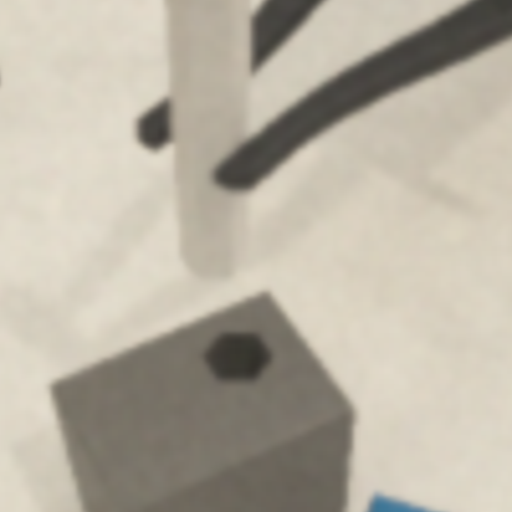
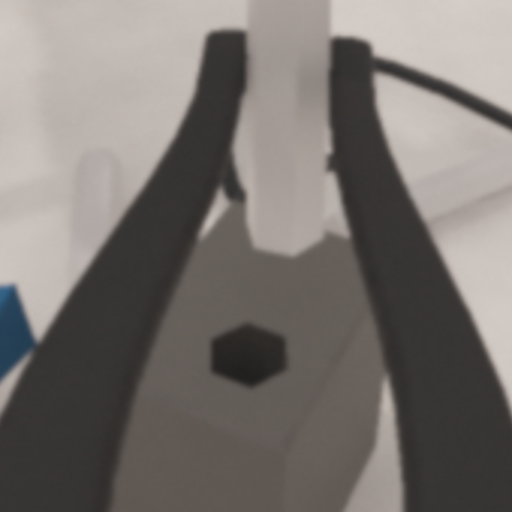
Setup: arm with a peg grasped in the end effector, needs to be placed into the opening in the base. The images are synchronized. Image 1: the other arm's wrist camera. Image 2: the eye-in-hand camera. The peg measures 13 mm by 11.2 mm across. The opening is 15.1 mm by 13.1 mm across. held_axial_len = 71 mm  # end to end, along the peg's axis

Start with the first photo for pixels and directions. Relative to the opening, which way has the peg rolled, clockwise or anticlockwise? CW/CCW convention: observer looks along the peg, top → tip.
Anticlockwise

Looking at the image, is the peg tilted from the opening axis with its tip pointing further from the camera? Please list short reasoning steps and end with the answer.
If it were straight, the peg would be seen about 43° from end-on
It's seen about 41° from end-on
Its top leans 43 - 41 = 2° nearer to the camera, so its tip points further from the camera
Answer: Yes

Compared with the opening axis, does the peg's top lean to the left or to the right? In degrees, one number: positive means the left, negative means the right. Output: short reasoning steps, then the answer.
Tip at x=214, y=256
50 mm back along its center line: x=208, y=53
If it were straight, that would be at x=201, y=46
The difference has a component of 7.1 px to the right
At about 6.32 px/mm, that's 7.1 / 6.32 = 1.1 mm
Its top leans asin(1.1 / 50) = 1° that way, so its tip points to the left
Answer: -1

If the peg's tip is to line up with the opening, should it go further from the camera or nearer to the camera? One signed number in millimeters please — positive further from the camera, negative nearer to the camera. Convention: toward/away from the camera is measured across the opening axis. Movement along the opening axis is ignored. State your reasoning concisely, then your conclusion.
The first photo: tip at x=214, y=256, opening at x=237, y=356
The second photo: tip at x=285, y=230, opening at x=248, y=354
Let g be the gap along the axis, d the offset away from the first photo's camera, and s the offset to the right in the first photo
s ≈ -3.5 mm
In the first photo it looks 19.5 mm out along the axis: 0.62 g + 0.78 d + 0.01 s = 19.5
In the second photo it looks 19.1 mm out along the axis: 0.7 g - 0.55 d - 0.46 s = 19.1
Solving: g = 27.5 mm, d = 3.2 mm
Answer: -3.2
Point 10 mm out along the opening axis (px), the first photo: x=236, y=325
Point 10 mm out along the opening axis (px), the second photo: x=251, y=310
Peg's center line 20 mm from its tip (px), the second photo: x=286, y=126
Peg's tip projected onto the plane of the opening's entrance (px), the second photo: x=276, y=355
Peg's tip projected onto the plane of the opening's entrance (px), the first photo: x=220, y=346

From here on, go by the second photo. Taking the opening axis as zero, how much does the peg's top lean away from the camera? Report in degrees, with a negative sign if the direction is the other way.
1

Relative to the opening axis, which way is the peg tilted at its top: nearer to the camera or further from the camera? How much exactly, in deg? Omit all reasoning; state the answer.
1° further
